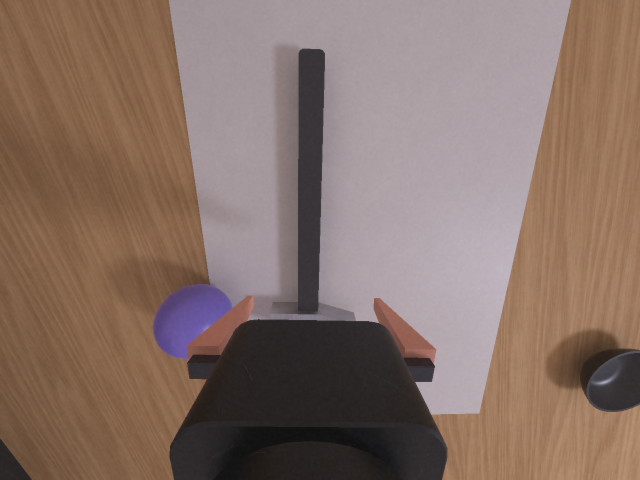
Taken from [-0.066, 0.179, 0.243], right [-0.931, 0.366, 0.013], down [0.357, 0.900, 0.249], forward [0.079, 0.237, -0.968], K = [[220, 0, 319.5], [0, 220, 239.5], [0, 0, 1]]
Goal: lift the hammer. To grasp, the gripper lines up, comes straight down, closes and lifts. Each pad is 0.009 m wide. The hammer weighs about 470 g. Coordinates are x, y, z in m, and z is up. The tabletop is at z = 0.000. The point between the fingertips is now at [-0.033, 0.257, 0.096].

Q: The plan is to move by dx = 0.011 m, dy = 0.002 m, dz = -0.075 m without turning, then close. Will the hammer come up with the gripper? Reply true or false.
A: false

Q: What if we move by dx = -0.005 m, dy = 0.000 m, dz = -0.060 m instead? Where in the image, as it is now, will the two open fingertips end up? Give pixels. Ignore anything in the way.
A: [274, 268] and [363, 270]

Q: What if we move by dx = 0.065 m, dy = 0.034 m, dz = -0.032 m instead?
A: [215, 336] and [311, 338]
